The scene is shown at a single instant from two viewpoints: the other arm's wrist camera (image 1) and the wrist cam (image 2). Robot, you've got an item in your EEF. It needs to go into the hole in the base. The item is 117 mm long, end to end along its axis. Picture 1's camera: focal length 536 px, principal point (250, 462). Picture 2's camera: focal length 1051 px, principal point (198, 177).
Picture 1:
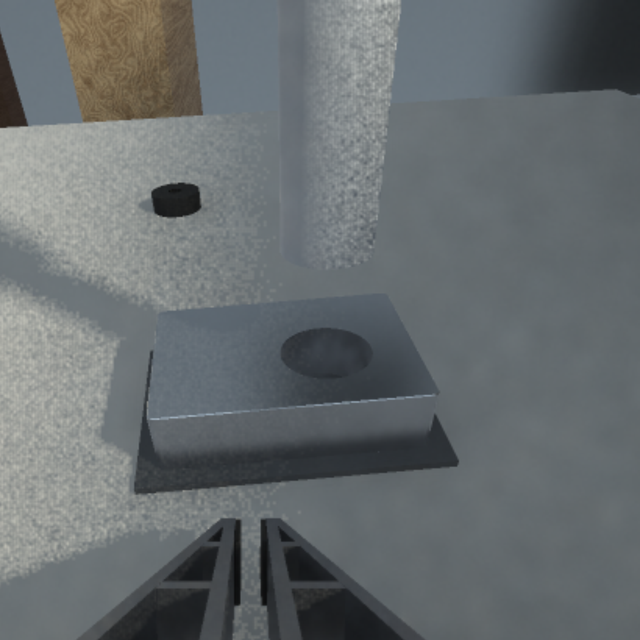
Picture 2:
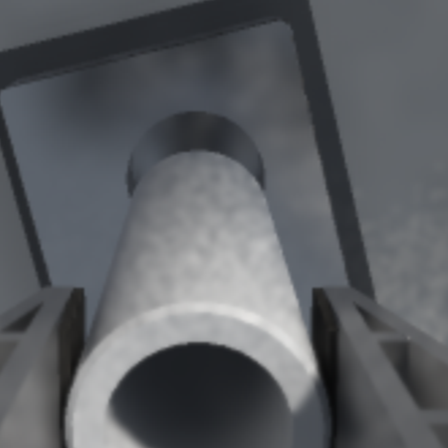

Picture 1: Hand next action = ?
It's lined up and straight, so push it straight in.
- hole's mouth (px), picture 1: (326, 351)
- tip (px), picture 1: (326, 249)
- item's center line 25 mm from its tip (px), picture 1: (330, 171)
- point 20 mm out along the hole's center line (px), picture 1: (328, 306)
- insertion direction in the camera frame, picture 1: [0.05, 0.72, 0.70]
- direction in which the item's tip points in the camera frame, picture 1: [0.05, 0.72, 0.70]
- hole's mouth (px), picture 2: (195, 179)
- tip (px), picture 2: (198, 220)
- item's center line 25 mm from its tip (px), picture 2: (198, 247)
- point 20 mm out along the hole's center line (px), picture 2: (195, 194)
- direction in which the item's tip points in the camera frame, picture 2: [0.00, -0.18, 0.98]
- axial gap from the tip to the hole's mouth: 0.042 m
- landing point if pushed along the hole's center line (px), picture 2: (197, 185)
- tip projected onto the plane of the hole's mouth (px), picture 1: (322, 352)
